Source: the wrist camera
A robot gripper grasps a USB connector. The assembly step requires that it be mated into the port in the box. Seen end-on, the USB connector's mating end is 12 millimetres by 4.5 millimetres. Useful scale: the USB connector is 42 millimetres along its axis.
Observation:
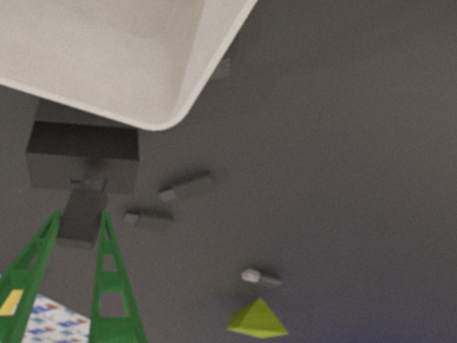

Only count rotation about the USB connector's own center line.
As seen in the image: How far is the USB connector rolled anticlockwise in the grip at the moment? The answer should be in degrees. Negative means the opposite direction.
7
